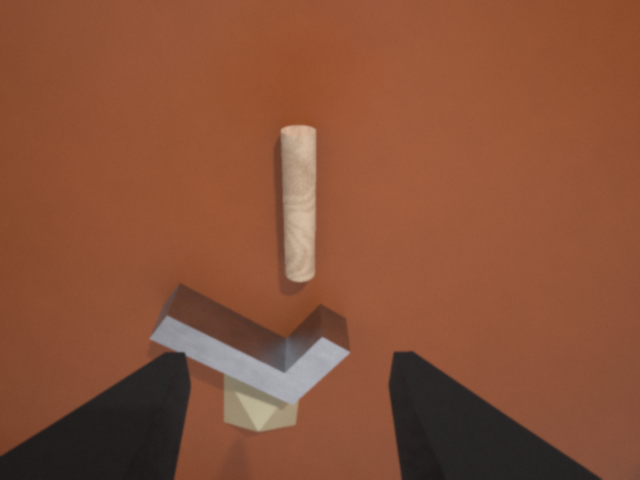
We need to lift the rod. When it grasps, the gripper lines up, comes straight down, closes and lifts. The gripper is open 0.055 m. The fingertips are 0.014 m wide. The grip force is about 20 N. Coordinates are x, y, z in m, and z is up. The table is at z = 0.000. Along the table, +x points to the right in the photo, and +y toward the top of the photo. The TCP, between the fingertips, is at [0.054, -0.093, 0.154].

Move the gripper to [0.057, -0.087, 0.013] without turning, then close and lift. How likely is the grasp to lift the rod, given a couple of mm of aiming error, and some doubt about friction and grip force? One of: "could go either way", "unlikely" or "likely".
could go either way

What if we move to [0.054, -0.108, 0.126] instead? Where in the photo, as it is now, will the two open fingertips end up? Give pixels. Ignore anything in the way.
[213, 333] and [373, 332]

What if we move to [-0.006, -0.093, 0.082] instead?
[75, 234] and [213, 235]

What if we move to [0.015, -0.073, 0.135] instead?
[50, 269] and [248, 270]

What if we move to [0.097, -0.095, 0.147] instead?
[345, 351] and [531, 350]
